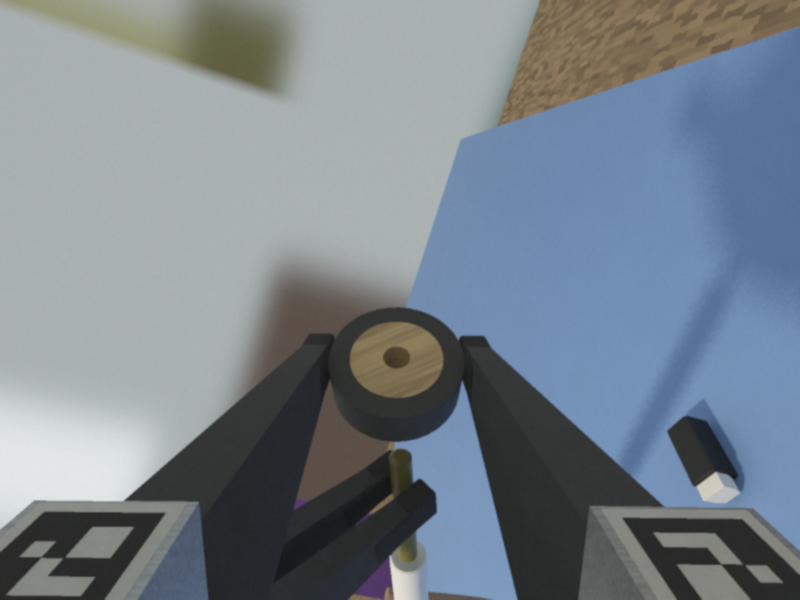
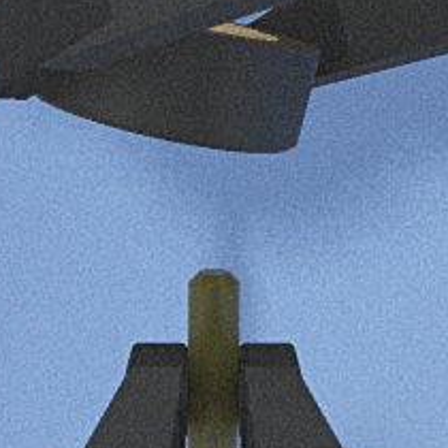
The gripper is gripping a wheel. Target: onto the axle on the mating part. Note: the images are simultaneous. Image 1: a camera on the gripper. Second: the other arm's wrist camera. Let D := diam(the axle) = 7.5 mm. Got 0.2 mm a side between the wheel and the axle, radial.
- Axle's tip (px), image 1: [400, 454]
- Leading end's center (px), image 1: [396, 384]
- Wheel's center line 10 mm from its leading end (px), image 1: [396, 365]
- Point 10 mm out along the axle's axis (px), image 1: [398, 433]
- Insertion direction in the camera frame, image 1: [0.05, 0.83, 0.56]
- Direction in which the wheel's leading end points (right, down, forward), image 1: [-0.01, 0.68, 0.73]
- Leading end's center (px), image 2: [163, 116]
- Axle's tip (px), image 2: [214, 271]
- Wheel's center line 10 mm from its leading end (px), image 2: [177, 47]
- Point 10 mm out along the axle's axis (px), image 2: [214, 201]
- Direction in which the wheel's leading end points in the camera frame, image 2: [-0.22, 0.94, 0.27]
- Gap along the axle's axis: 22 mm
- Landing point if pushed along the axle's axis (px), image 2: [163, 263]
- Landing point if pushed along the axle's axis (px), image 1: [399, 431]

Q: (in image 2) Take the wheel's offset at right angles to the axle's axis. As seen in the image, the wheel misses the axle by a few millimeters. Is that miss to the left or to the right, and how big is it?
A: To the left, 7 mm

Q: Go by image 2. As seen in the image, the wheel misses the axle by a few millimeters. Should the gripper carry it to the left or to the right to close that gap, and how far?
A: To the right, 7 mm

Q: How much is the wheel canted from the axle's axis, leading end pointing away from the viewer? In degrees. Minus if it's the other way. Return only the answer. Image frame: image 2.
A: 6

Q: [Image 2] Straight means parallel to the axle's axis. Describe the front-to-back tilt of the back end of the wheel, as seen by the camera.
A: Leaning toward the camera

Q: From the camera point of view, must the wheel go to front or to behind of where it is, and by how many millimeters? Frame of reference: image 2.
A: To front, 6 mm

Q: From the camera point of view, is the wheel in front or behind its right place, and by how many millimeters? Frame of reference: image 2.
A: Behind, 6 mm

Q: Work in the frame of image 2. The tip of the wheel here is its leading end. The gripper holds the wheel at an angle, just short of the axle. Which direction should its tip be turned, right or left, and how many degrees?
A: Right, 12 degrees

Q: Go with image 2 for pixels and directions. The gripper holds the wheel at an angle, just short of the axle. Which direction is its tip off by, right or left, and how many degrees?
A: Left, 12 degrees

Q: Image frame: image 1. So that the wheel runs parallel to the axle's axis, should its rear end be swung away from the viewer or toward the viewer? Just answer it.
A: Away

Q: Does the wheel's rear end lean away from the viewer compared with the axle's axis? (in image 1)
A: No
